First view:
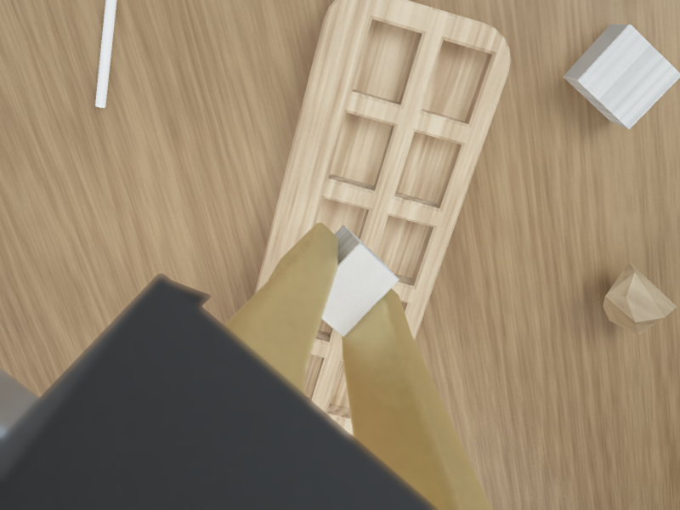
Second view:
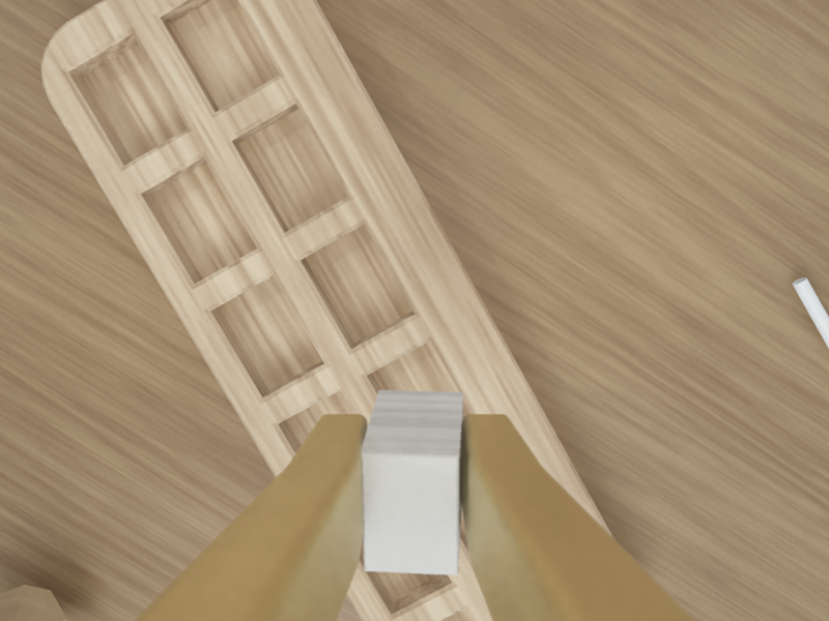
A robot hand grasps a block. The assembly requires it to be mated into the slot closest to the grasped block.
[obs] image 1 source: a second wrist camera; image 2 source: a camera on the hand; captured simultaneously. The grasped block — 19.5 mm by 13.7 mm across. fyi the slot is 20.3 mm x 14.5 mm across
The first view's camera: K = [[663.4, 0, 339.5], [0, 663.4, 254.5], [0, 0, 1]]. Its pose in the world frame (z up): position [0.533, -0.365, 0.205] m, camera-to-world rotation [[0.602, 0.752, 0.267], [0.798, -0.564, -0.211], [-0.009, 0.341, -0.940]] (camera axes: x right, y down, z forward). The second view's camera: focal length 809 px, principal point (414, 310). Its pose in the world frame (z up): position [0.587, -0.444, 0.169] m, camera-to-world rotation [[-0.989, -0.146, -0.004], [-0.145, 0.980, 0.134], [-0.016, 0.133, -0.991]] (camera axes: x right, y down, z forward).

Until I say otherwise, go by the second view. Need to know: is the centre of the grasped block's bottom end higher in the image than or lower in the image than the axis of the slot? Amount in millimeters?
0.1 mm lower
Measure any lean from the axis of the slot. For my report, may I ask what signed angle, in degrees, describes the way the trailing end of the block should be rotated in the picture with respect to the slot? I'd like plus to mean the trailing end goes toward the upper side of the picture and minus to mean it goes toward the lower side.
+11.3°
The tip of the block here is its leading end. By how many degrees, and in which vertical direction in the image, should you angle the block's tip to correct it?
11.3° down
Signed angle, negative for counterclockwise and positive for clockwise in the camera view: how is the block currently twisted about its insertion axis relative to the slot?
29.2°
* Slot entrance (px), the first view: (337, 235)
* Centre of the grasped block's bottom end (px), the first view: (336, 267)
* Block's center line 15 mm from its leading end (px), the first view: (346, 283)
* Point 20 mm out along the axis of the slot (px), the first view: (336, 257)
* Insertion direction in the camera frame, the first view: [0.01, -0.34, 0.94]
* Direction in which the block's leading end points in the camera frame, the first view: [-0.18, -0.25, 0.95]
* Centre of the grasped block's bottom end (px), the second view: (421, 443)
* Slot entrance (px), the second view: (422, 402)
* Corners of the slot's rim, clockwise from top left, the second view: (366, 376), (430, 341), (479, 428), (416, 462)
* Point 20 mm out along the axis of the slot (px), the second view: (422, 430)
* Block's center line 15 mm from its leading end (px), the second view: (413, 492)
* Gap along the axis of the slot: 27.6 mm
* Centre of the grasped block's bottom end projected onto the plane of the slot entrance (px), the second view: (422, 402)
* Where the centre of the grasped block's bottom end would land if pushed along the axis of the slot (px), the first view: (337, 235)
